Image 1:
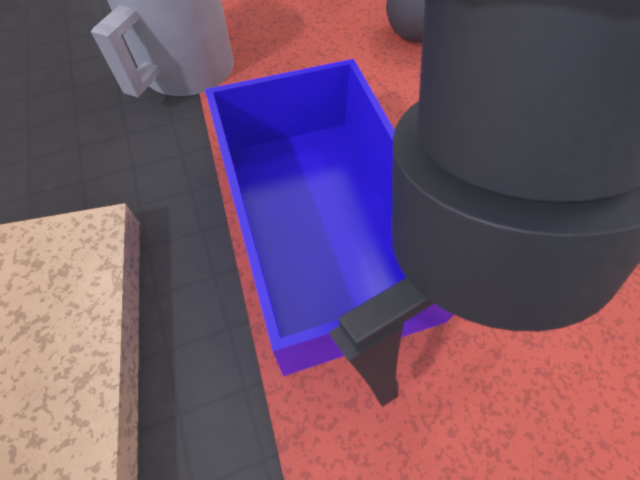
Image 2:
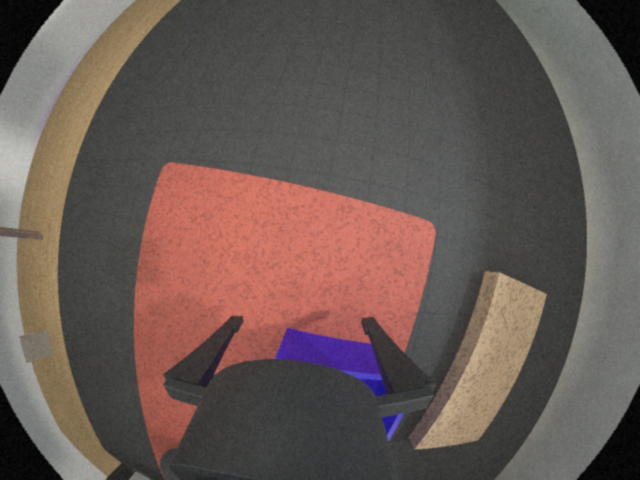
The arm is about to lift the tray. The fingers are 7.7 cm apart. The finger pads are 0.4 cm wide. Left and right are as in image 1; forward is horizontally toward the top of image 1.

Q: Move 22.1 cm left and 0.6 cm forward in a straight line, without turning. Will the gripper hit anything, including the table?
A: Yes
